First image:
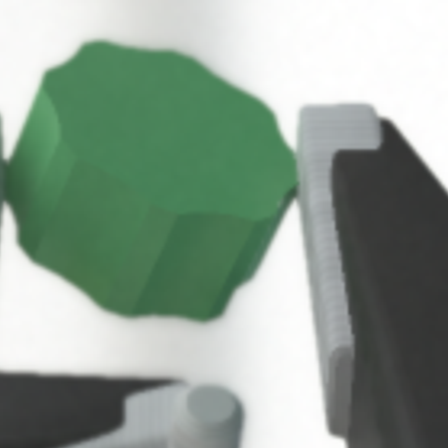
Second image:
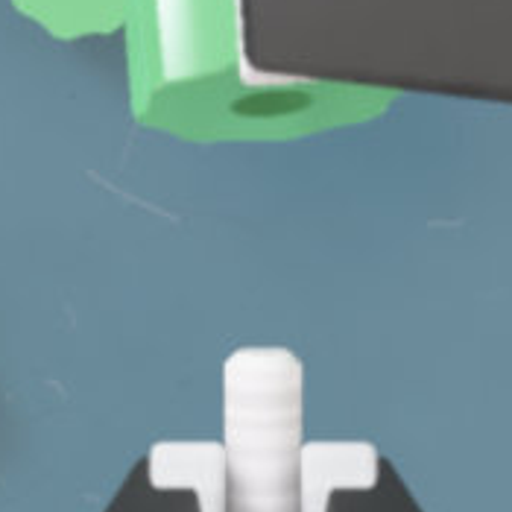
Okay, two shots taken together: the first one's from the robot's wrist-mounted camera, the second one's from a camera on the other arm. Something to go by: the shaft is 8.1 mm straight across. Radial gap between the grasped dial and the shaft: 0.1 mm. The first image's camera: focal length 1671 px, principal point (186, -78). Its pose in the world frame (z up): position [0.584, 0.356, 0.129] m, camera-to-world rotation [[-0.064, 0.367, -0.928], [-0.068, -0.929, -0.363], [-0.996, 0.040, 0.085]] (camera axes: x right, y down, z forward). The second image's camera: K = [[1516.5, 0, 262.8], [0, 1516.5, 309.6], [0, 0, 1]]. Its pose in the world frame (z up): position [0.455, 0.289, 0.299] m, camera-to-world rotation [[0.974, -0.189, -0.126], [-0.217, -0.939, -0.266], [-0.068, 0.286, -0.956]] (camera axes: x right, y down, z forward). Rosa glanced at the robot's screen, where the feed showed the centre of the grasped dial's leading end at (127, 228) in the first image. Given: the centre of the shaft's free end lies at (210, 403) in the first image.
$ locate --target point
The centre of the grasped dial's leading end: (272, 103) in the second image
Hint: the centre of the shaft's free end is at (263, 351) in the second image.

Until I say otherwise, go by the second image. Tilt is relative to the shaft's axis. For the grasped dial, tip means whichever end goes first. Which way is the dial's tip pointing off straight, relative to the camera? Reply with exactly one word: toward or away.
toward
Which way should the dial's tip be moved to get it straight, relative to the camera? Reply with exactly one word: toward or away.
away
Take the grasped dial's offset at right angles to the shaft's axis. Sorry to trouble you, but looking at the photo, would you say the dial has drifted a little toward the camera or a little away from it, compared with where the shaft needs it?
toward
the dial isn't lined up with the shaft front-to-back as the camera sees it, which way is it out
forward, toward the camera
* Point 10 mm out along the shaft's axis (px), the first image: (219, 339)
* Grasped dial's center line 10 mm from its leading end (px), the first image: (162, 150)
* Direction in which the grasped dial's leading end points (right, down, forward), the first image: [-0.36, 0.83, 0.43]
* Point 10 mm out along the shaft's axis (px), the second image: (263, 258)
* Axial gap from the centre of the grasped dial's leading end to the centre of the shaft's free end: 26 mm
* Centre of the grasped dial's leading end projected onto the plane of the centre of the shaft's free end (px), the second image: (272, 367)
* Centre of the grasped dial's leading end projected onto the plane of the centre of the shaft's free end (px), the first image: (111, 405)
